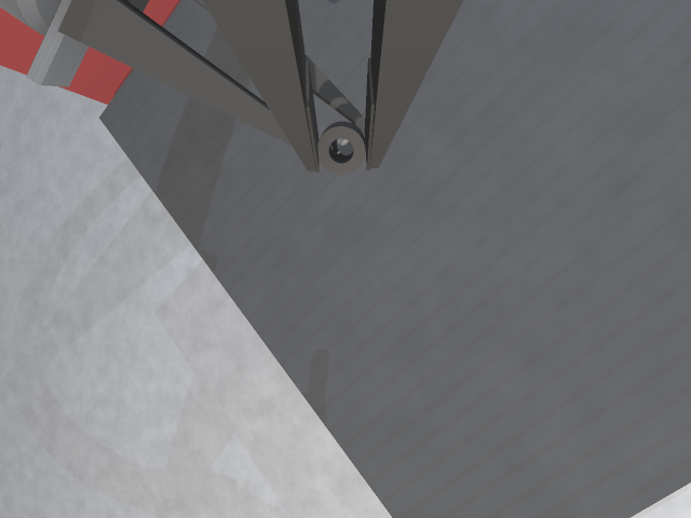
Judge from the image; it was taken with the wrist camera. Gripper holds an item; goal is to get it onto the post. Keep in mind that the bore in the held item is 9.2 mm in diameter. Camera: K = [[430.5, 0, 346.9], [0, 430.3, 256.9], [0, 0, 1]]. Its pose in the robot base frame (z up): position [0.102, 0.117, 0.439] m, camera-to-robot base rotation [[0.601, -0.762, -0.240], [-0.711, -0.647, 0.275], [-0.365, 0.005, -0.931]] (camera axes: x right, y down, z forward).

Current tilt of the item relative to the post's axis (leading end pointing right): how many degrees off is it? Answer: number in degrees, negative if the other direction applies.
3
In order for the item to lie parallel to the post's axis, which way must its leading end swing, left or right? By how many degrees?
left, 3°
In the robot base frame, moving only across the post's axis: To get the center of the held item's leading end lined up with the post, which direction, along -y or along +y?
-y
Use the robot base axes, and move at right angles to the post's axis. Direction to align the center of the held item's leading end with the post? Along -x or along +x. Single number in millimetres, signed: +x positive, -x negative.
1.1
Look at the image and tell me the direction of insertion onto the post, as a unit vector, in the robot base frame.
[0.00, 0.46, -0.89]
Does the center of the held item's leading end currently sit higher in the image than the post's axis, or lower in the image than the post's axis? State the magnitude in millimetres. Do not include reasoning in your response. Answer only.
higher, 0.1 mm
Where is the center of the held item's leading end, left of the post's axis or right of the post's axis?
left
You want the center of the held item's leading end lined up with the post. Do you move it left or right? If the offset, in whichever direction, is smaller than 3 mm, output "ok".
ok
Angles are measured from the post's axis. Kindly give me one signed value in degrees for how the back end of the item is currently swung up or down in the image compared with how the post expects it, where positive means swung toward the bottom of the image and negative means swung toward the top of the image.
+10°
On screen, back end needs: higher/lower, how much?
Higher, 10°
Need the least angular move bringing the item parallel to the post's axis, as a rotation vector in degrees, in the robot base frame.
[-3, 9, 4]
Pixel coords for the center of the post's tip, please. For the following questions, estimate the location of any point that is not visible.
(347, 144)
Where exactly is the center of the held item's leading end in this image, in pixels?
(342, 144)
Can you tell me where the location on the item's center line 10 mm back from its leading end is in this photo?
(341, 150)
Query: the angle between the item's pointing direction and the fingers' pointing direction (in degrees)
45°
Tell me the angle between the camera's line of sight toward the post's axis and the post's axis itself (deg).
3°
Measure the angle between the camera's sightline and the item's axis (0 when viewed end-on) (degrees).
13°
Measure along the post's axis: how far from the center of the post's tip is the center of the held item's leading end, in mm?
Unclear when looking along the axis: roughly 0 to 15 mm. A look from the side would settle it.
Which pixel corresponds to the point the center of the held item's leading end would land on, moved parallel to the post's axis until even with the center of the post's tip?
(342, 144)
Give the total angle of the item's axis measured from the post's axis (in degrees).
10°
